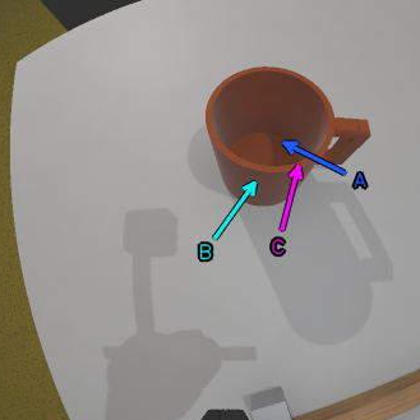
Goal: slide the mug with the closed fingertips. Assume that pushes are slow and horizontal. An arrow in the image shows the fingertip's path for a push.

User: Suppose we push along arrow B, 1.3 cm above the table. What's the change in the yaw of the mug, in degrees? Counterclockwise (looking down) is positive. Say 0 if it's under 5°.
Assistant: 0
